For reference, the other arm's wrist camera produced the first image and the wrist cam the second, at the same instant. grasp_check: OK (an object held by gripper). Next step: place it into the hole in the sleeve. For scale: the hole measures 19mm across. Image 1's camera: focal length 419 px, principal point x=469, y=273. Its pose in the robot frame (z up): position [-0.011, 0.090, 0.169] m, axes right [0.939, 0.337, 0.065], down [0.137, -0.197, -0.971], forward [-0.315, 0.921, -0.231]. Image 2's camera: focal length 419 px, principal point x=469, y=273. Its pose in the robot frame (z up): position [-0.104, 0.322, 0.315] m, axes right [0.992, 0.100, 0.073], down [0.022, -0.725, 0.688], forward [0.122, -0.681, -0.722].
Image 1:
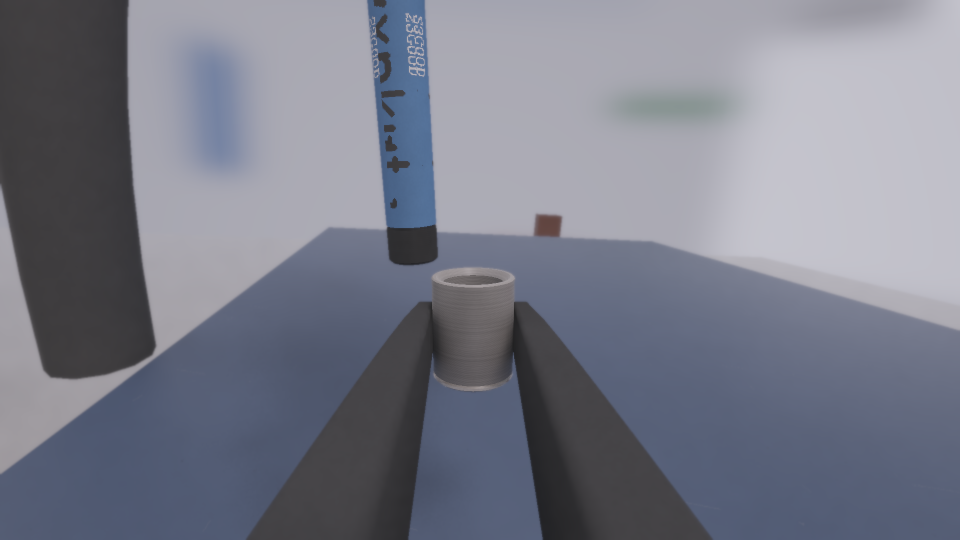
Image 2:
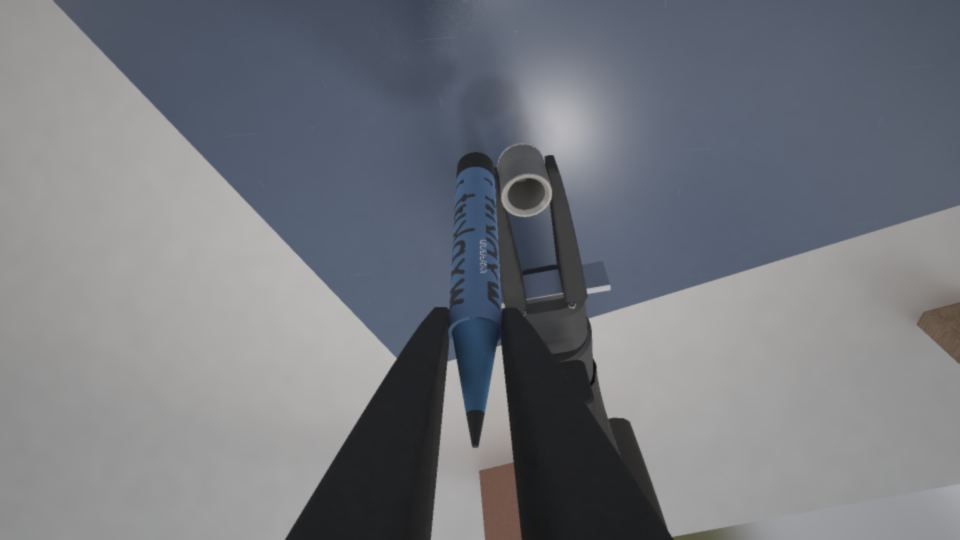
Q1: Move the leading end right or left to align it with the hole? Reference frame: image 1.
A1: Right

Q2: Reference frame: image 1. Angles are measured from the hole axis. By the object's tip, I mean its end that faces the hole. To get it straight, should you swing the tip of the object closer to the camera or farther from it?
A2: closer

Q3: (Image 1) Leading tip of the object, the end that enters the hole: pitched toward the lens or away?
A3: Away

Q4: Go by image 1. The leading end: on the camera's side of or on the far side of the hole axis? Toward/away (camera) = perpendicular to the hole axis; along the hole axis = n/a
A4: Far side

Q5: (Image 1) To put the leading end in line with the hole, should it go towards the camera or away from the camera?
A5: Towards
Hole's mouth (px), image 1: x=473, y=275
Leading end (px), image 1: x=414, y=259
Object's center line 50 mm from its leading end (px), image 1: x=403, y=111
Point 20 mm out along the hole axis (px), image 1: x=473, y=210
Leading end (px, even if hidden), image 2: x=475, y=167
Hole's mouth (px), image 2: x=526, y=196
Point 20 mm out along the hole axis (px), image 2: x=531, y=220
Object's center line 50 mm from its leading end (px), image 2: x=475, y=238
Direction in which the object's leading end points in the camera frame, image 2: [0.01, -0.73, 0.68]
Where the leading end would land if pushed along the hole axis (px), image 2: x=475, y=166
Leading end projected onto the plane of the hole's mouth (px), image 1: x=414, y=261

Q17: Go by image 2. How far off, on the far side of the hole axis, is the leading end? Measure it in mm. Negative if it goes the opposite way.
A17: -20.6
